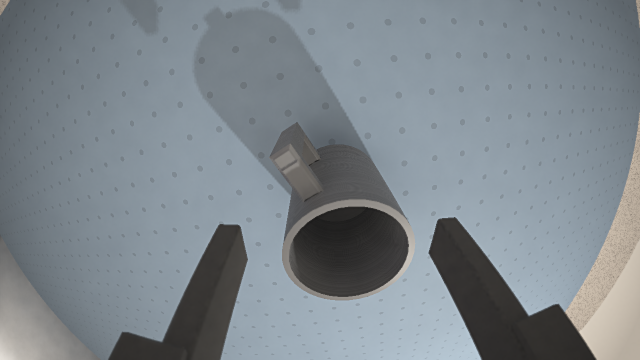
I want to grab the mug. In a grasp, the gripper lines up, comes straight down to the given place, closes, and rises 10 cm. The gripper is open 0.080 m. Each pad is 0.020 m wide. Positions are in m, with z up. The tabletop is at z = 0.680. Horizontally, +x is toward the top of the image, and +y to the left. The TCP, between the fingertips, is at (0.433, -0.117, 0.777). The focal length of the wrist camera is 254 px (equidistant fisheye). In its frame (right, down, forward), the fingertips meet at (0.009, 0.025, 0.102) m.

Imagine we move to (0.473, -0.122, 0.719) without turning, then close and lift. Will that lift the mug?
No.

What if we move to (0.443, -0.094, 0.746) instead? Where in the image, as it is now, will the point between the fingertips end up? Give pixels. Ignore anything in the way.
(289, 187)

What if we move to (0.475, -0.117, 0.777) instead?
(346, 141)

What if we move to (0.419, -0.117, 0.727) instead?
(332, 207)
